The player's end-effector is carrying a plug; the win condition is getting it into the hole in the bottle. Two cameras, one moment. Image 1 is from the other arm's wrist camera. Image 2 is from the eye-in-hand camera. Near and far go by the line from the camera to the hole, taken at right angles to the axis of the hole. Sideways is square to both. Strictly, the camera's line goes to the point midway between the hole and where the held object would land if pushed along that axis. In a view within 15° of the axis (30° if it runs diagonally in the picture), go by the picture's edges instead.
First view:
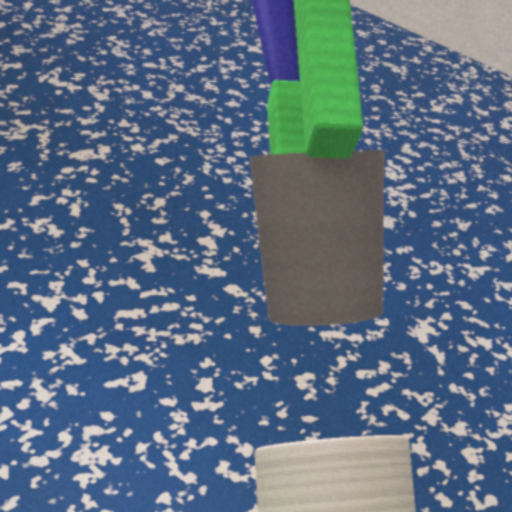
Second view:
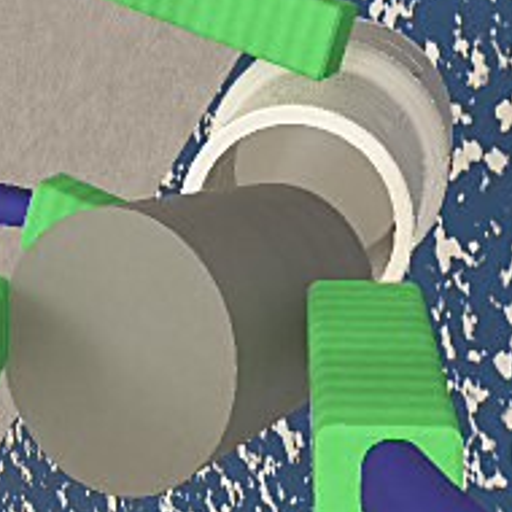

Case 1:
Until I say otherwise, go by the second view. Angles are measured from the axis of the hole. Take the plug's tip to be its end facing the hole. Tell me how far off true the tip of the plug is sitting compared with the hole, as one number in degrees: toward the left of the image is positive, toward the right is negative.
-21°
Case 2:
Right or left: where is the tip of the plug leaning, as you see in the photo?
right
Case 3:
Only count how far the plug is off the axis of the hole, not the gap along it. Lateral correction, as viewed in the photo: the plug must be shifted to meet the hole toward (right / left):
Left
